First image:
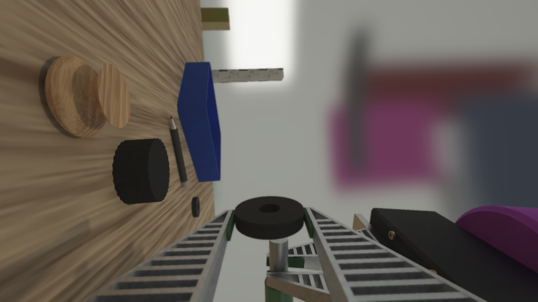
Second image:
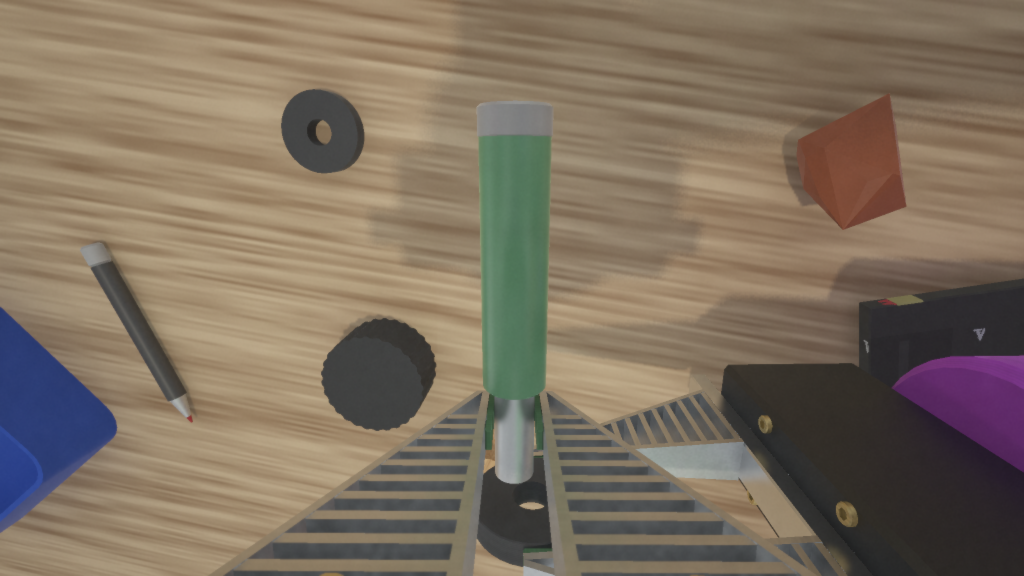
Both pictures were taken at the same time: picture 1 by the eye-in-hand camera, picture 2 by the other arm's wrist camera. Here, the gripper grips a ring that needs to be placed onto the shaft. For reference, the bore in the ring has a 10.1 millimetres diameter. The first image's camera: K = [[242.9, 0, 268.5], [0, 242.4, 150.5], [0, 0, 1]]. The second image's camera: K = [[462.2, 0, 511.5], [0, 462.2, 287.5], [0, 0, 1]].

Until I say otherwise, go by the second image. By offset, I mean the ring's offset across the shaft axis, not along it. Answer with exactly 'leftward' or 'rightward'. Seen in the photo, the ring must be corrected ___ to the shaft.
leftward
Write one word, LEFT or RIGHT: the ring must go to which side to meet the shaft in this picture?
LEFT
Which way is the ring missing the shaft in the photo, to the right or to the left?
It's missing it to the right.
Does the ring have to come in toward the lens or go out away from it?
in
